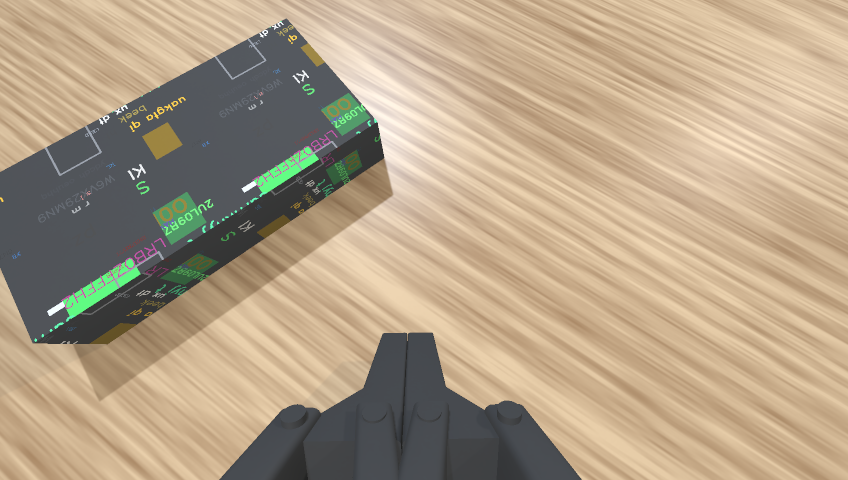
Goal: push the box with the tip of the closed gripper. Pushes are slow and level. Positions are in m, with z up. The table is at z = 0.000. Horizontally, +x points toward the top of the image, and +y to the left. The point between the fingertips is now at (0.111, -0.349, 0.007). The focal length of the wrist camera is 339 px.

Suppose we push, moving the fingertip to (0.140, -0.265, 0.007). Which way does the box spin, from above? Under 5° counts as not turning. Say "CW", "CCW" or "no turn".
CW

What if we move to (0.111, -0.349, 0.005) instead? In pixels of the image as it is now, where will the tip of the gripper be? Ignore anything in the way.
(408, 356)
